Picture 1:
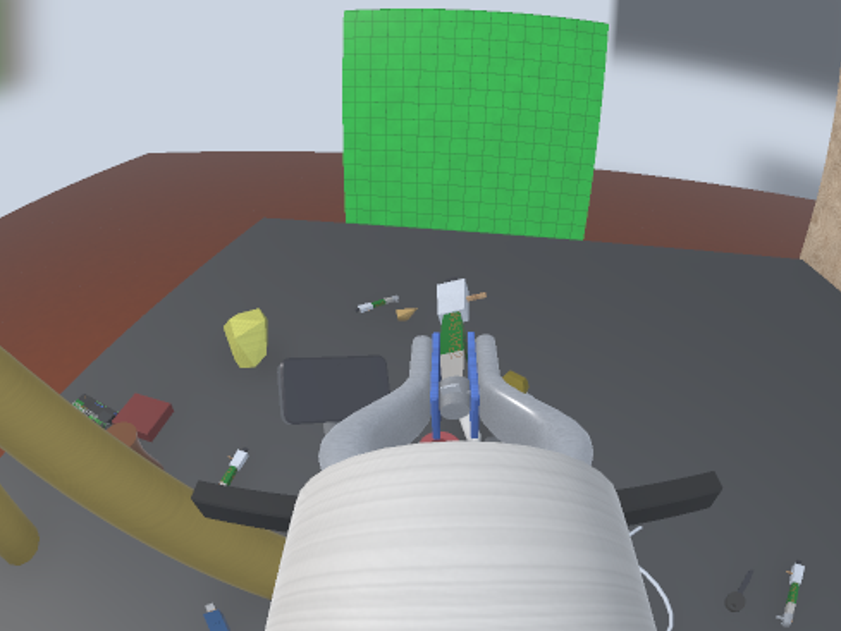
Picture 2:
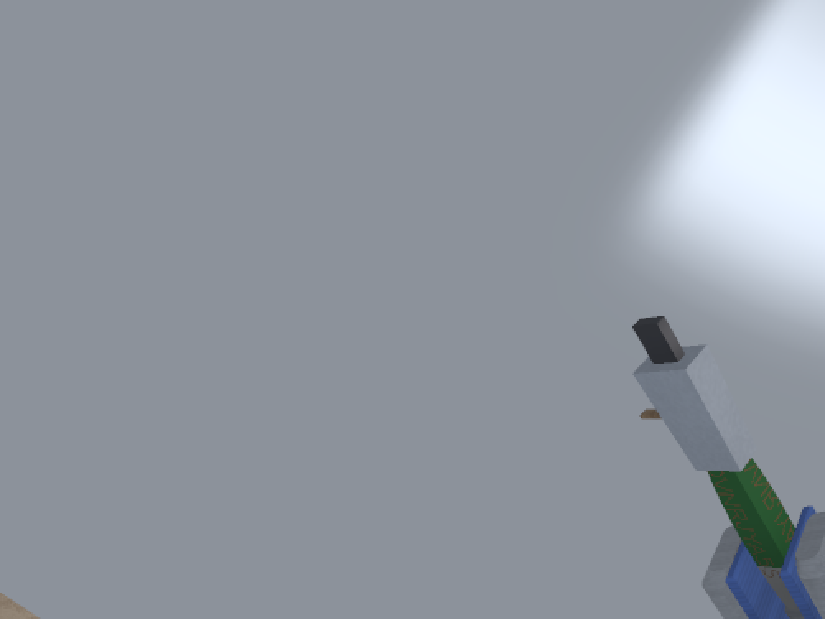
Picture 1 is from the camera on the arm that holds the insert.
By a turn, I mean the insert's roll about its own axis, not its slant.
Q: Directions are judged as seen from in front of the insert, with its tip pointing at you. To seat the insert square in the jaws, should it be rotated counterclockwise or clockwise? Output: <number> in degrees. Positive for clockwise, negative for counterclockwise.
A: -14

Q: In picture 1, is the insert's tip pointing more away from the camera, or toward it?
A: Away
